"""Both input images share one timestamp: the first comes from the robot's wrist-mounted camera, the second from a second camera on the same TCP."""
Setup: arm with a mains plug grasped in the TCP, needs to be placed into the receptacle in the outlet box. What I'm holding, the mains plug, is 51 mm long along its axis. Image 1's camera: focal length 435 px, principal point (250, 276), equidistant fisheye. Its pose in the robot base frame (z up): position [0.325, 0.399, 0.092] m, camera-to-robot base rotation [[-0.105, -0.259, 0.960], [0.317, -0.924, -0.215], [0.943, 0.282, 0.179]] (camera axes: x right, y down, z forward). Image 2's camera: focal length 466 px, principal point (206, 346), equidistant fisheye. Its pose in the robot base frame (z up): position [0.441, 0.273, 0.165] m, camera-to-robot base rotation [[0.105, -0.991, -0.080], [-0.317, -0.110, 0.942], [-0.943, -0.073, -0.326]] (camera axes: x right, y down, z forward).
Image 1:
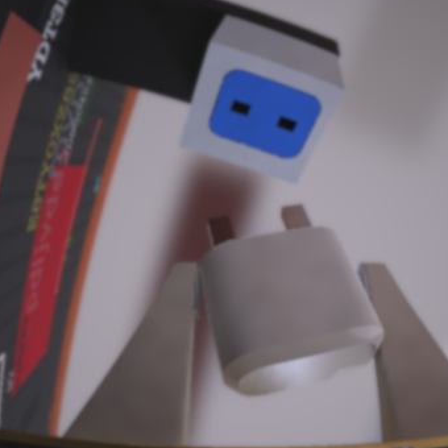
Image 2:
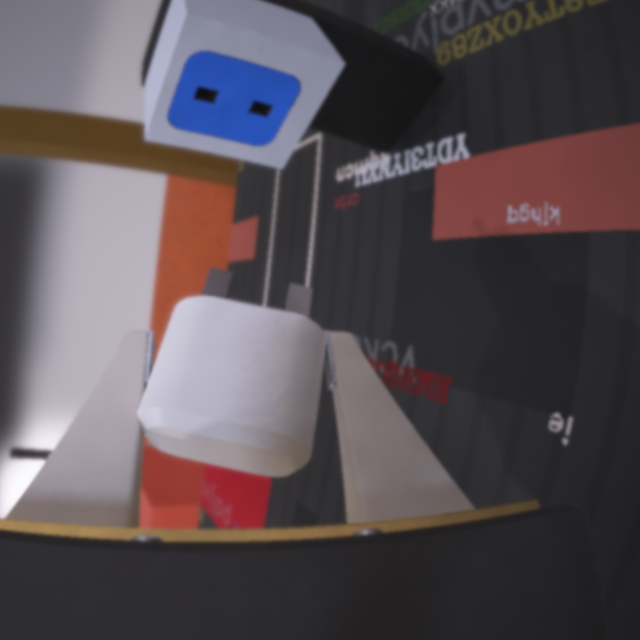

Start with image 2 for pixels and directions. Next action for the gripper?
Swing the mains plug's rear end 17° right and 10° away from the camera, pivoting on its tip. Roll it 18° clockwise, as seen from its rear end. Shift the mains plug 5 mm right and 7 mm toward the camera. Then slide it straight in.
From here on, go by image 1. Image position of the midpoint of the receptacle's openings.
(263, 116)
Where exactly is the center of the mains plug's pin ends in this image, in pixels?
(254, 214)
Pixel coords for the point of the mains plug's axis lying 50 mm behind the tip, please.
(308, 367)
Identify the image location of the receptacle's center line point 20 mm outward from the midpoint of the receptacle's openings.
(260, 137)
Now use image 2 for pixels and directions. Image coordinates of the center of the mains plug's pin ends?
(260, 280)
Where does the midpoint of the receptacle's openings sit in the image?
(234, 101)
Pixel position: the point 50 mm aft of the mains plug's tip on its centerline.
(220, 449)
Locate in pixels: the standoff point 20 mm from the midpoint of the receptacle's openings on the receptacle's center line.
(242, 131)
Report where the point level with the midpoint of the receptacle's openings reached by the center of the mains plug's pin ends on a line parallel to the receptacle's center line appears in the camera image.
(225, 119)
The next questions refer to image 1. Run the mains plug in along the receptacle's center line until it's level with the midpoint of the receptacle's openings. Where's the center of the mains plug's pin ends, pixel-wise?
(271, 99)
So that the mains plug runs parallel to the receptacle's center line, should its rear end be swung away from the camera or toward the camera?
toward
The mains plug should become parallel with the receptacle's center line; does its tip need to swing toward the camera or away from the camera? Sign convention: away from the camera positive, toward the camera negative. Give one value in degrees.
+3
